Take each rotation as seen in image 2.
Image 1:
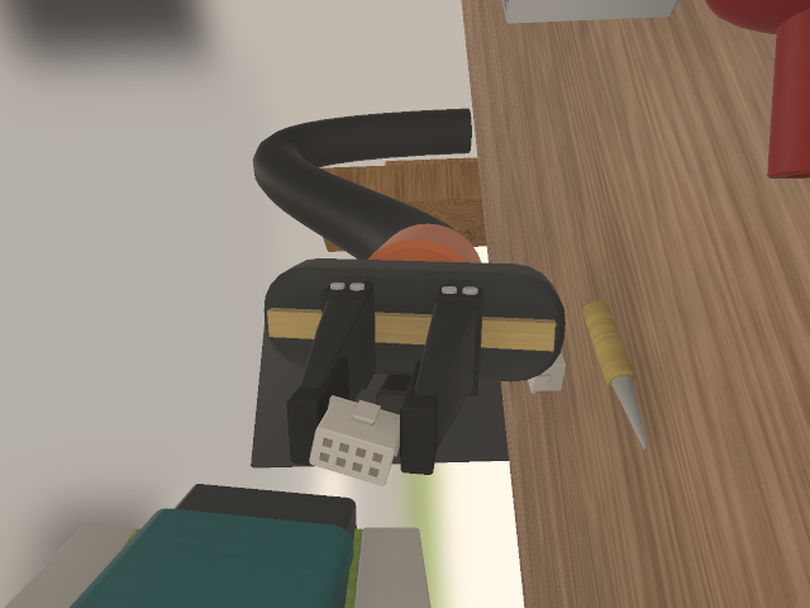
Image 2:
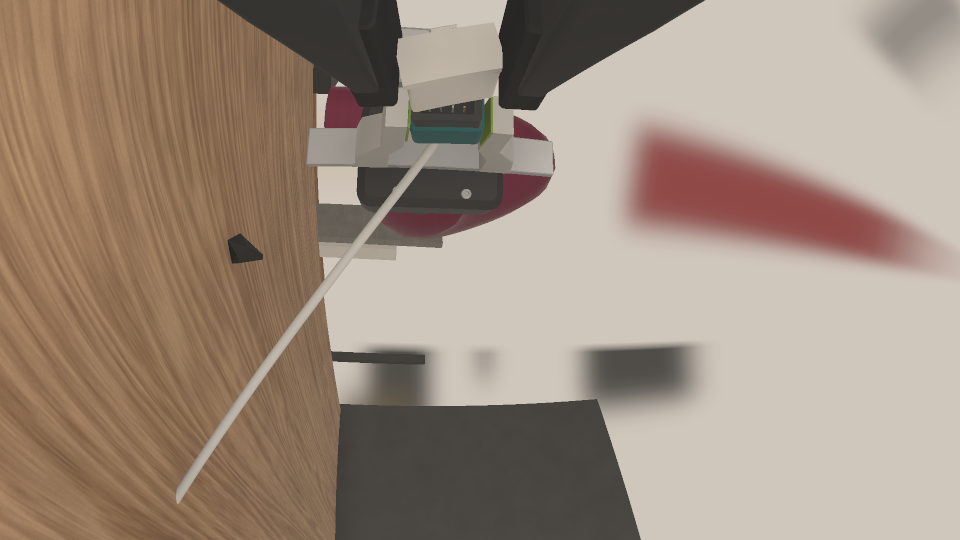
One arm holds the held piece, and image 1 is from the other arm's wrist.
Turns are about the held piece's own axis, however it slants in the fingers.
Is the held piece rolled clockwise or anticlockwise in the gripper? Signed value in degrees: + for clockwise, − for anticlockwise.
-14
